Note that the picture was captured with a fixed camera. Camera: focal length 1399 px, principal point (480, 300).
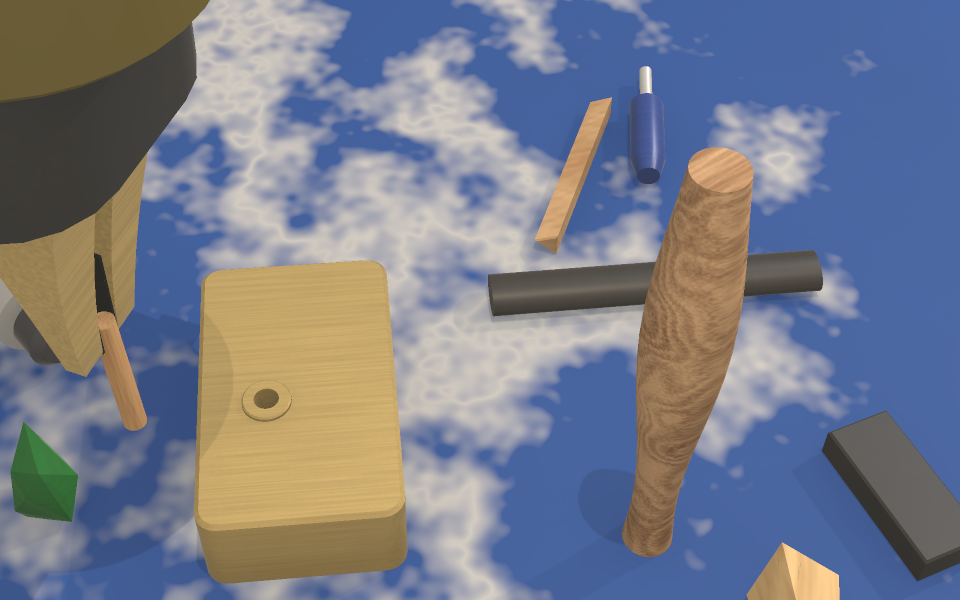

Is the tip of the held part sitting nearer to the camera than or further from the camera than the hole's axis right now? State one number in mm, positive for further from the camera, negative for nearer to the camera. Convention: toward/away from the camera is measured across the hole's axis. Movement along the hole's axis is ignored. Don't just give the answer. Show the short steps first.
Tip at (135, 421), hole at (266, 398)
Gap along the axis ≈ 8.5 mm
Pushed straight in, it lands at (141, 442)
Its miss has a component of 14.7 px nearer to the camera
Scale that way ≈ 3.28 px/mm
Offset = 14.7 / 3.28 = 4.5 mm
So: -4.5
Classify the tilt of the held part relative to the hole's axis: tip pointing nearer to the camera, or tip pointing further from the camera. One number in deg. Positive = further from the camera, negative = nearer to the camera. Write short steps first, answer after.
Tip at (135, 421)
30 mm back along its center line: (107, 337)
If it were straight, that would be at (112, 340)
The difference has a component of 3.3 px further from the camera
At about 3.44 px/mm, that's 3.3 / 3.44 = 1.0 mm
Its tail end leans asin(1.0 / 30) = 2° that way, so its tip points nearer to the camera
So: -2
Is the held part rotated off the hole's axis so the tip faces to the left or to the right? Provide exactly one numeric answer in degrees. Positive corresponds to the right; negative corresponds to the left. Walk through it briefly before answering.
Tip at (135, 421)
30 mm back along its center line: (107, 337)
If it were straight, that would be at (112, 340)
The difference has a component of 3.9 px to the left
At about 4.73 px/mm, that's 3.9 / 4.73 = 0.8 mm
Its tail end leans asin(0.8 / 30) = 2° that way, so its tip points to the right
So: +2
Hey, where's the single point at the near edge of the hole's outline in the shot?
(268, 408)
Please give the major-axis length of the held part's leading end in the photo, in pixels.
24
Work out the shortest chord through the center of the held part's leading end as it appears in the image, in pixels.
18
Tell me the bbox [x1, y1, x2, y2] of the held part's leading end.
[123, 412, 147, 430]
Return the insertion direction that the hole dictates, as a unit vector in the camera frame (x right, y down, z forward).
[-0.02, 0.66, 0.75]
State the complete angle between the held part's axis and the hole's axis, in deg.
2
